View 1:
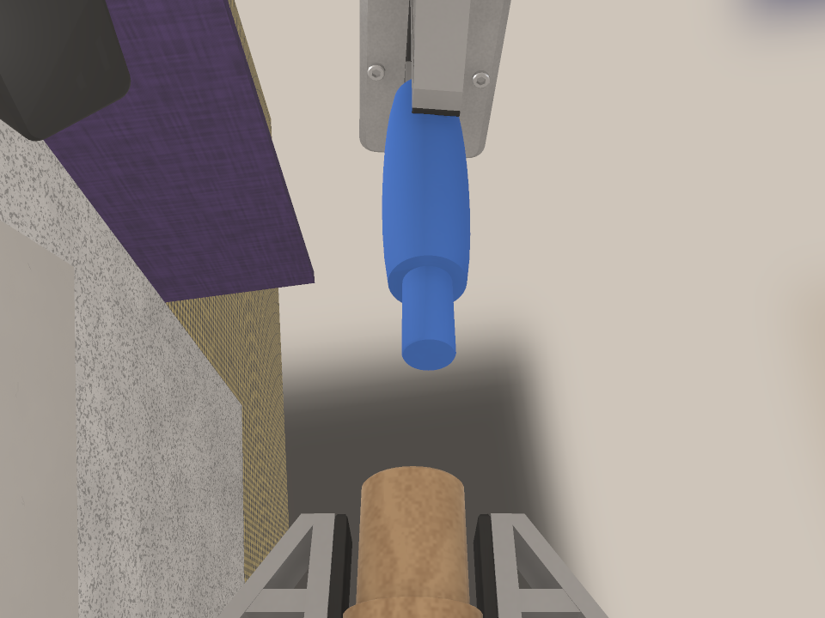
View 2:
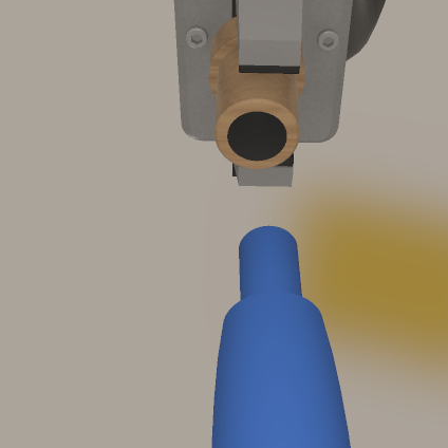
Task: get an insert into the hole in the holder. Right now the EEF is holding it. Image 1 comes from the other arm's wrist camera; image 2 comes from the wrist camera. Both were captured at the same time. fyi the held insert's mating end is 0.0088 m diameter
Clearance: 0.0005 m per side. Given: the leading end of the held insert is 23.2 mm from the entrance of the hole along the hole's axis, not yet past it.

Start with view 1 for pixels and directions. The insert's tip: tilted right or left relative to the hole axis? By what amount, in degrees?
0°
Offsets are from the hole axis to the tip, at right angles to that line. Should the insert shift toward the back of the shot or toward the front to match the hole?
Toward the front
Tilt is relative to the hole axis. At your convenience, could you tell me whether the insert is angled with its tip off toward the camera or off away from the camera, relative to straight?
Toward
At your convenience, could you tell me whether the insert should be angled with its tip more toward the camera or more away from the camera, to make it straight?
Away
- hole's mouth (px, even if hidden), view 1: [412, 487]
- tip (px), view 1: [428, 355]
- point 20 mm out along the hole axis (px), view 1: [412, 366]
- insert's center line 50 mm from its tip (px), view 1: [424, 162]
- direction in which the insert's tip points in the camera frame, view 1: [0.00, 0.76, -0.65]
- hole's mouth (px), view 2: [257, 136]
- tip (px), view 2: [267, 246]
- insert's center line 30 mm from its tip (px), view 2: [278, 410]
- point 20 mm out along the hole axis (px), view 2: [257, 218]
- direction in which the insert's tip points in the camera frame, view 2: [-0.05, -0.77, 0.63]
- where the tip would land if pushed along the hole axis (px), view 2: [266, 149]
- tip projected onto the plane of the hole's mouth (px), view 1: [431, 492]
